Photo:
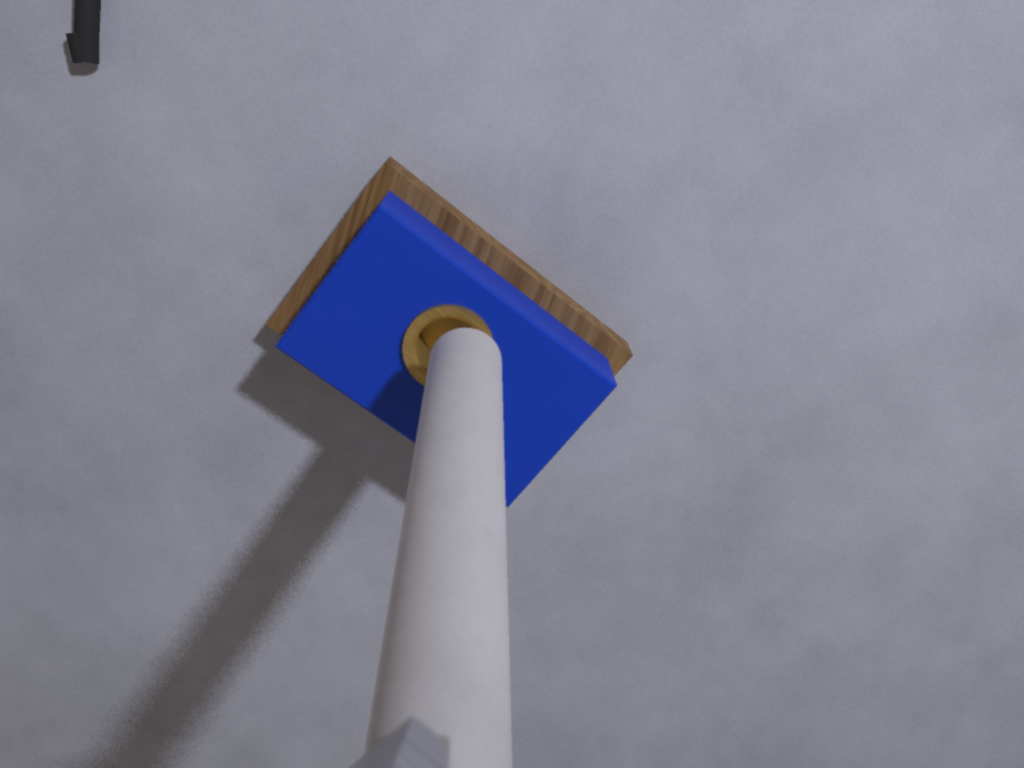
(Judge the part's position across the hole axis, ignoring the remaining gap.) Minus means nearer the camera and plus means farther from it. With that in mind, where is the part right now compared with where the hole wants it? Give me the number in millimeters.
-5 mm
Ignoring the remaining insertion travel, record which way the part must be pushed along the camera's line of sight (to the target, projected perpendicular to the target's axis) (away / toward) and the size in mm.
Away, 5 mm
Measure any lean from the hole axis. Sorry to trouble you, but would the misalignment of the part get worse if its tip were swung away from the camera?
No
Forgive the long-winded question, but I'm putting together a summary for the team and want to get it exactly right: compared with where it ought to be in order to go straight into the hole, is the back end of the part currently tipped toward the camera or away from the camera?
Away
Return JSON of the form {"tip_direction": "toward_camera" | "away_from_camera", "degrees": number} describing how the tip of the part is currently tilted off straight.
{"tip_direction": "toward_camera", "degrees": 3}
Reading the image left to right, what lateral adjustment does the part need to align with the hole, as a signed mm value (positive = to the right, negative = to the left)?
-4 mm
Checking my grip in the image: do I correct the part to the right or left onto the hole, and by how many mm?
Left, 4 mm
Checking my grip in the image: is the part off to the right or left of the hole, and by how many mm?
Right, 4 mm
